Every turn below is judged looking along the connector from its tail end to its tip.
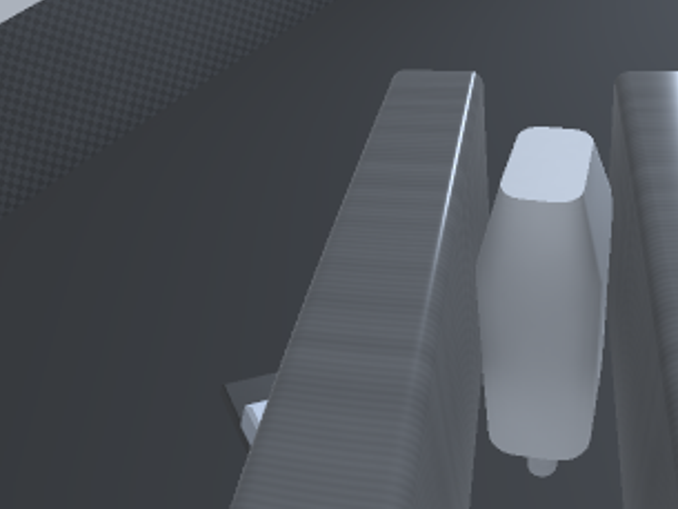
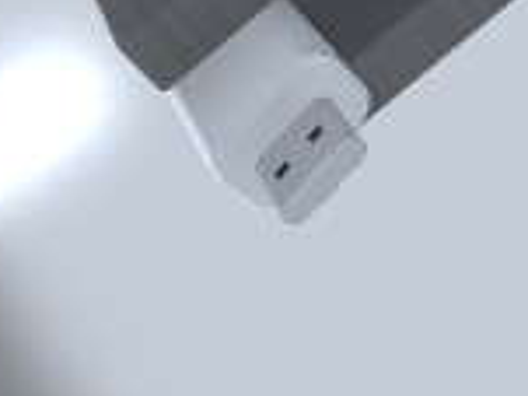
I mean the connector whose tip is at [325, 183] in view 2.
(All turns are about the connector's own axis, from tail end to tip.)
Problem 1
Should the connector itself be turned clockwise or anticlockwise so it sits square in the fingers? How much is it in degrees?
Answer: anticlockwise, 9°
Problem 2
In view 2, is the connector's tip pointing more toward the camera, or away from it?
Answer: toward
